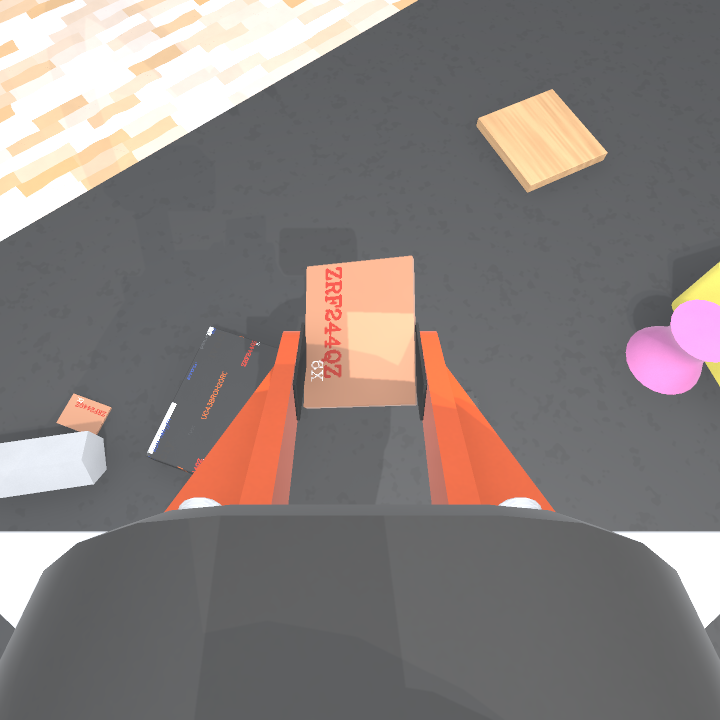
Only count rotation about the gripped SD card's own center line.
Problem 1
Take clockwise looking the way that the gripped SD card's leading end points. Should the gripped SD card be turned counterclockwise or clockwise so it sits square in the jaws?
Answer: clockwise

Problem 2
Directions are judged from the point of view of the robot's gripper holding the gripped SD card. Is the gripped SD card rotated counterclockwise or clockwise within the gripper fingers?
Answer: counterclockwise

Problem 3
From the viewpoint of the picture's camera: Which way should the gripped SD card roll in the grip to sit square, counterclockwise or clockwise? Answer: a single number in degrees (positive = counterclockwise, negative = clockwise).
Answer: -15

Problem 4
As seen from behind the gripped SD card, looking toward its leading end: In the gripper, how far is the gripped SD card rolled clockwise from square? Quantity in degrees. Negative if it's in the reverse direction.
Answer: -15
